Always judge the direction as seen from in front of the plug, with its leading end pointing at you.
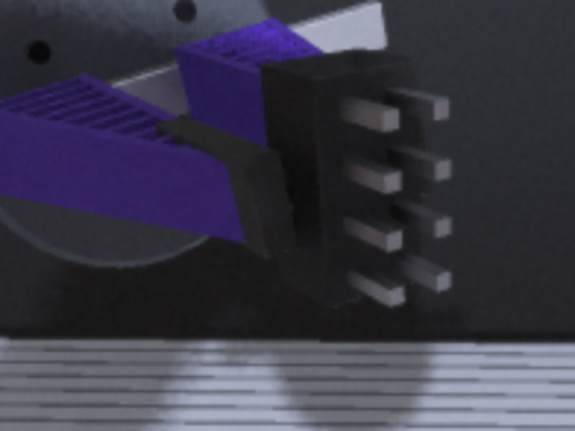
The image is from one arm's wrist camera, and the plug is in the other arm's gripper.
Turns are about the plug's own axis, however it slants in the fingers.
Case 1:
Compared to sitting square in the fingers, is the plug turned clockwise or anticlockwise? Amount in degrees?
clockwise, 7°
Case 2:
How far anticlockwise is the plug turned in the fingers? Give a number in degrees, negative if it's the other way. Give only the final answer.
-7
